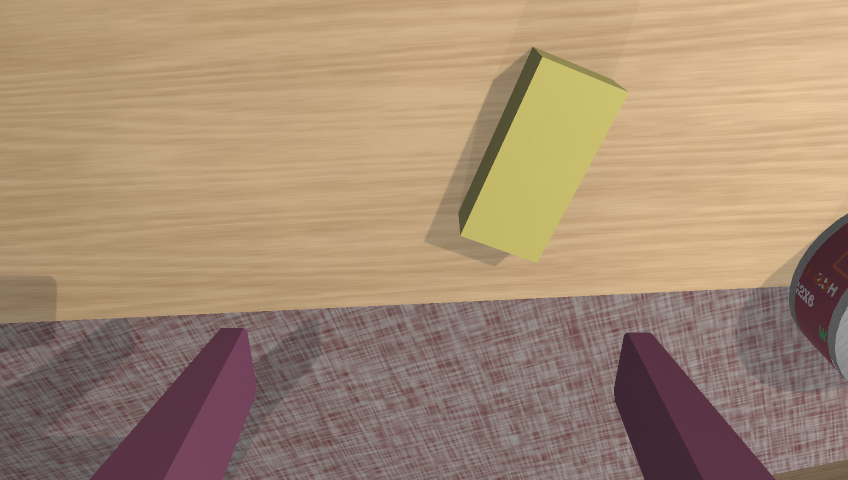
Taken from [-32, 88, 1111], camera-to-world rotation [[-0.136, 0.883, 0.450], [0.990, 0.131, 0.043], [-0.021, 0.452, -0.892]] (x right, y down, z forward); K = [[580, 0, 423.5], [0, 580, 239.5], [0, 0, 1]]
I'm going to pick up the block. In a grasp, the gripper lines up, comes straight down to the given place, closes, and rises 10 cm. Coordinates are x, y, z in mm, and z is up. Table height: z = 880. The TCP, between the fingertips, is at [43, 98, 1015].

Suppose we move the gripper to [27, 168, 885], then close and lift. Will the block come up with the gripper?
No

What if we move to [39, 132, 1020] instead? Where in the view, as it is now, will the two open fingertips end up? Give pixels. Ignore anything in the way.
[415, 377] and [800, 382]

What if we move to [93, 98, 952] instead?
[303, 357] and [525, 360]

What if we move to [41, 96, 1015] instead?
[242, 346] and [612, 351]

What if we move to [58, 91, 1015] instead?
[218, 406] and [567, 411]
